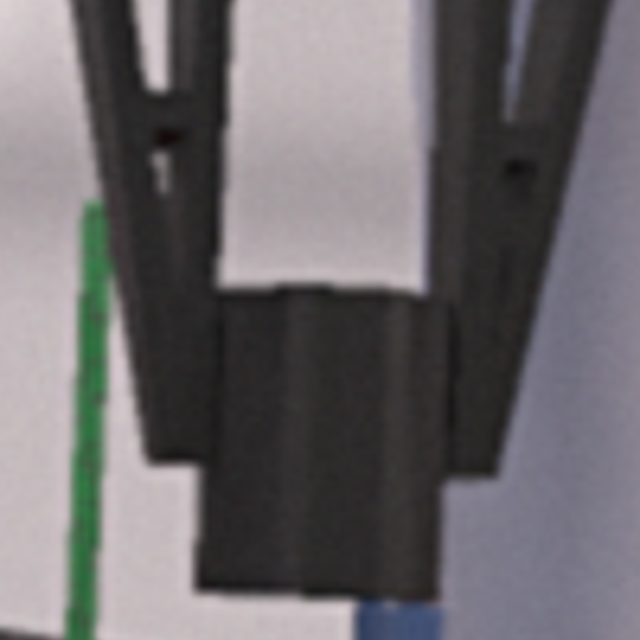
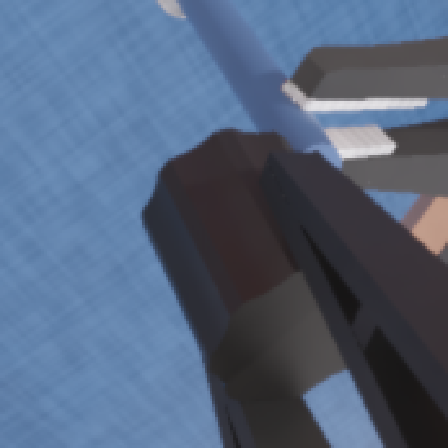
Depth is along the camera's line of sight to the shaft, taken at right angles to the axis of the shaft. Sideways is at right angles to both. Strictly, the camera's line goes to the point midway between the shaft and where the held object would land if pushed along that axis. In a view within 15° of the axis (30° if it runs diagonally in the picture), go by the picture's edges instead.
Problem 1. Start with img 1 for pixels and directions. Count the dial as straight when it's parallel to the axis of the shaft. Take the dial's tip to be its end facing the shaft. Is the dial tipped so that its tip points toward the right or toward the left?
Its tip points toward the right.
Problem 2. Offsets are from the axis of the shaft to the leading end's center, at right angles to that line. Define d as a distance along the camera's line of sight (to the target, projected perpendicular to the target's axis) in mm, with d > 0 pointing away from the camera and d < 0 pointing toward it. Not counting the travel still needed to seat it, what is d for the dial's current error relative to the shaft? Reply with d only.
9.1
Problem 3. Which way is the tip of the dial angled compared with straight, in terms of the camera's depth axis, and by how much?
Away from the camera, 4°
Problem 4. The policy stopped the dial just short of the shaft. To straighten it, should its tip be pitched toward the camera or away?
Its tip should be pitched toward the camera.
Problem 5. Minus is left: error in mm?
-5.9 mm
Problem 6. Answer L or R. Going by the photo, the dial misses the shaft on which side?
L
